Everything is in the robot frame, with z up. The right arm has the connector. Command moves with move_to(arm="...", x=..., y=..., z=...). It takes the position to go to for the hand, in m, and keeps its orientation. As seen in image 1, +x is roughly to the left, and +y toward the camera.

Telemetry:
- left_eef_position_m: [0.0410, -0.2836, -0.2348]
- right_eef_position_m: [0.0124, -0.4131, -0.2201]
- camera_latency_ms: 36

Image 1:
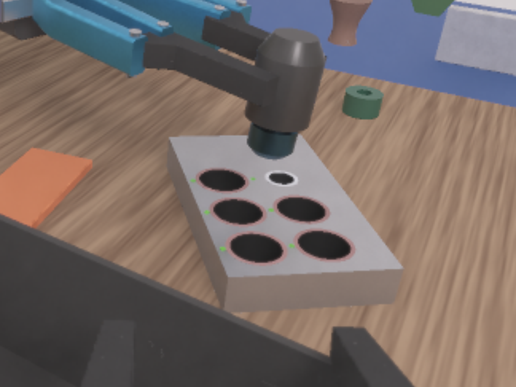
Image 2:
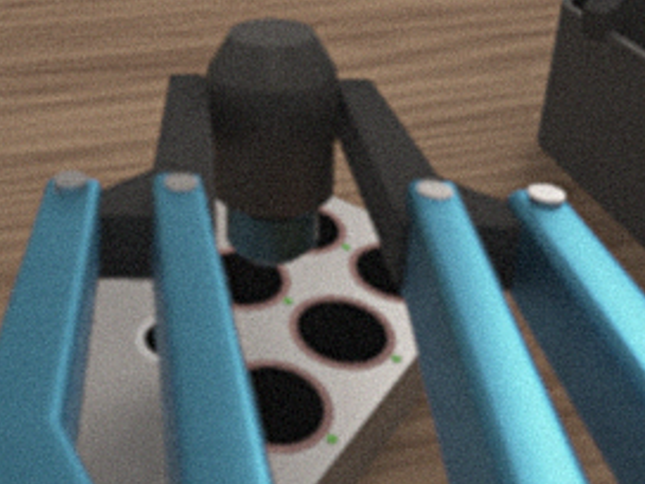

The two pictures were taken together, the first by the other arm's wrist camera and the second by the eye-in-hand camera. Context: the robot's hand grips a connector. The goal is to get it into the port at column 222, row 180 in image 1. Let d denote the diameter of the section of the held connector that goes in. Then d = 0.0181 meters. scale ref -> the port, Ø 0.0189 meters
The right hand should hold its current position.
move_to(arm="right", x=0.0124, y=-0.4131, z=-0.2201)
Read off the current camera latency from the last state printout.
36 ms
